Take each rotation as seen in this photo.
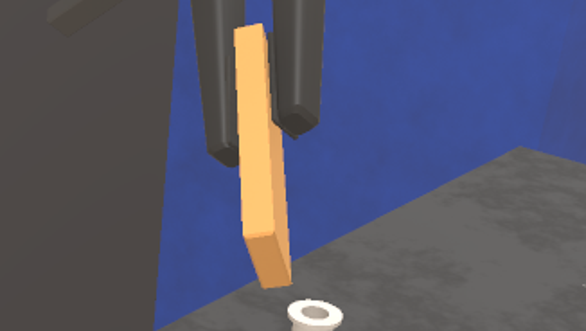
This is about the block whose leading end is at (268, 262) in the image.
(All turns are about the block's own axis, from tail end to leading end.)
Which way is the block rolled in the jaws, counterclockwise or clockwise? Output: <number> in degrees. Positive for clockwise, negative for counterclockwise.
26

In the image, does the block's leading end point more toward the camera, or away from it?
Toward
